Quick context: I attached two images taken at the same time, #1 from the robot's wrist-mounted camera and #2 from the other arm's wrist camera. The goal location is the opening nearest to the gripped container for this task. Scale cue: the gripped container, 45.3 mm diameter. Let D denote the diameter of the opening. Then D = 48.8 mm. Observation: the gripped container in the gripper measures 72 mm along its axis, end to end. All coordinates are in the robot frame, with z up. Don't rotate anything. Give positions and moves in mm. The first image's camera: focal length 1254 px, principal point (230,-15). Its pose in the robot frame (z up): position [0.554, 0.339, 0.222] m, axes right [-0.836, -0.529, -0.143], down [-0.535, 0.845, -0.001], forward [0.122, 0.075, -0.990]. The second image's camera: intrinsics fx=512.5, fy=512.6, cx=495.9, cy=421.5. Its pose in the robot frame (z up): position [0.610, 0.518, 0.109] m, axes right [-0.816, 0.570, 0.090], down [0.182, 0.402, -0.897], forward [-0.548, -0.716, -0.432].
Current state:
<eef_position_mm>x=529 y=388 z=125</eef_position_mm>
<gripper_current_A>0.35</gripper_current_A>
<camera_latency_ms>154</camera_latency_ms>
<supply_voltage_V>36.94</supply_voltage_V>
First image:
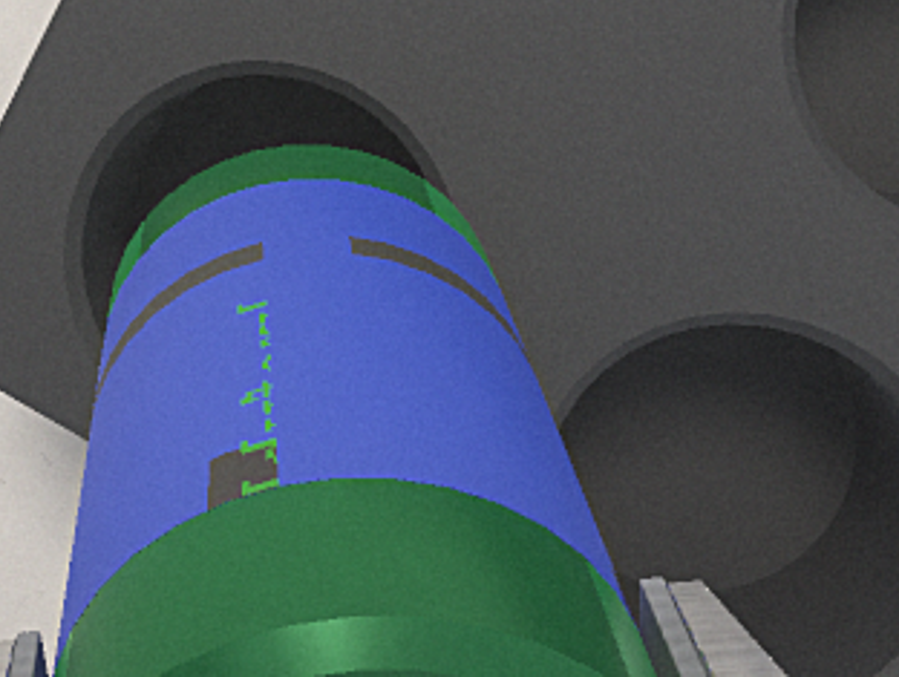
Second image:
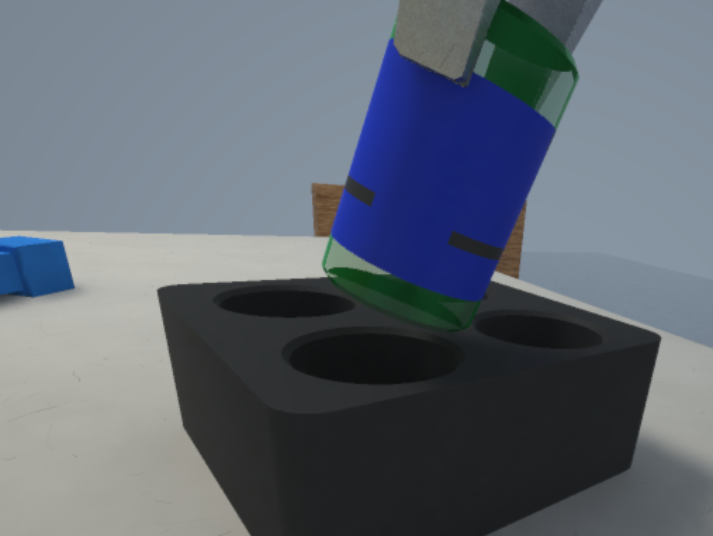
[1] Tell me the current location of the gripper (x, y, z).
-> x=529 y=388 z=125
